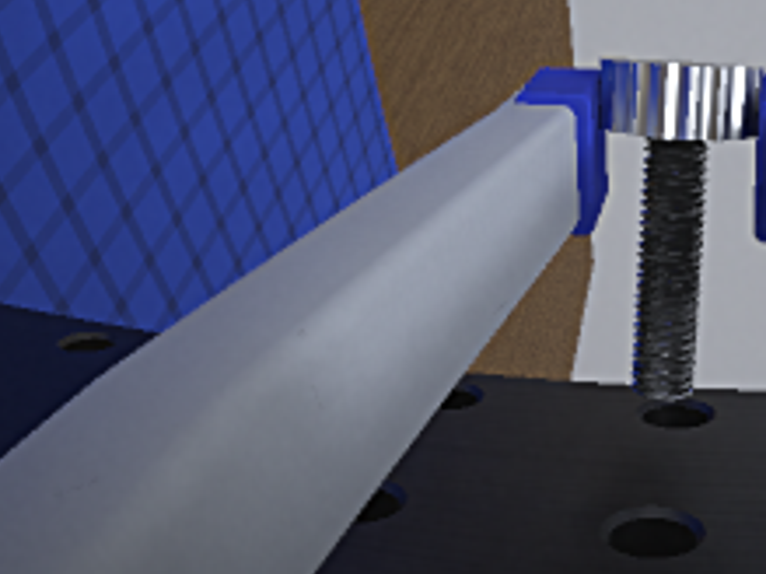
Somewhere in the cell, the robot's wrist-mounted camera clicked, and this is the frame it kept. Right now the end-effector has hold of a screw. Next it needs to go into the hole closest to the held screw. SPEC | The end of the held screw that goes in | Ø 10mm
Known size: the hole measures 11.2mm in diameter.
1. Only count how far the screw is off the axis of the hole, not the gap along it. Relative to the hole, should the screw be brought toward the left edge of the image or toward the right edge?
It should be brought toward the right edge.
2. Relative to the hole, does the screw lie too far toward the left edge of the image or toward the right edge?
It lies too far toward the left edge.
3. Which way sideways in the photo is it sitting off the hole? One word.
left
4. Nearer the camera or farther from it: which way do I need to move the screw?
Farther from it.
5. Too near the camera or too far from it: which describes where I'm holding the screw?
Too near the camera.
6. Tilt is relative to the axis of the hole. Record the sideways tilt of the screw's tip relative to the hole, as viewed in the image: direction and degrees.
Left, 2.1°
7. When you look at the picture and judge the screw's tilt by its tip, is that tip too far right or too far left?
The tip is too far left.
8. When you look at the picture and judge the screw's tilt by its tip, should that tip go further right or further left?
The tip should go further right.
